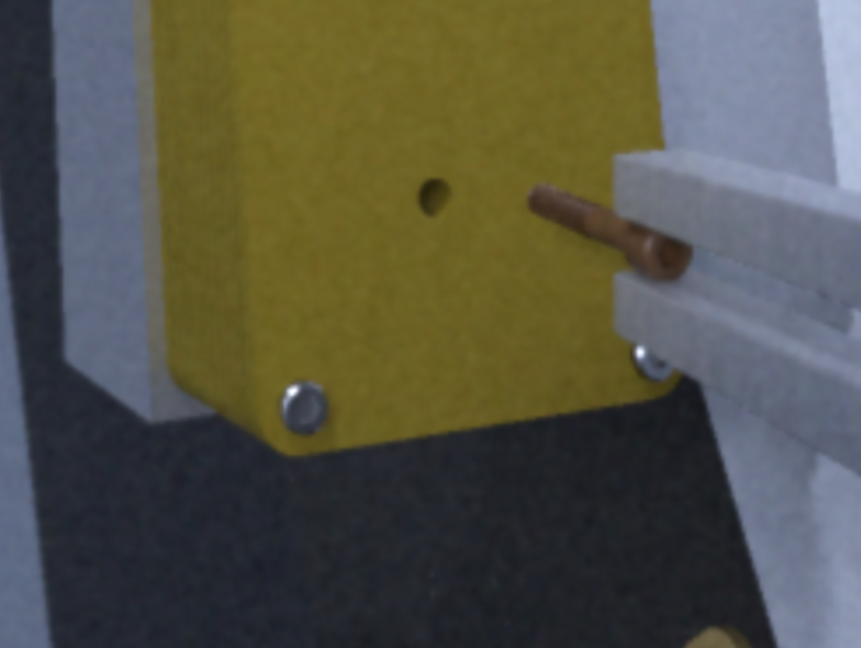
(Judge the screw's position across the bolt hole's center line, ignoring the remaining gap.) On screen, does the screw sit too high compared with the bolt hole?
Yes

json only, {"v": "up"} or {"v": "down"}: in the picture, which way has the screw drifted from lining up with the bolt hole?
{"v": "up"}

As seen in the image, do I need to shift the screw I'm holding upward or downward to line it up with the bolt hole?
downward

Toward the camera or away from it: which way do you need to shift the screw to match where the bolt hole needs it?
Toward

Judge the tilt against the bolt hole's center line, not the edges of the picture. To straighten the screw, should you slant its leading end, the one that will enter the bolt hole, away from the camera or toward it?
away

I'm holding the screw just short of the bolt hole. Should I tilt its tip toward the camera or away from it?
Away from the camera.

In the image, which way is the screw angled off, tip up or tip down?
Tip up

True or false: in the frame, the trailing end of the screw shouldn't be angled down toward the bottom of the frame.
True
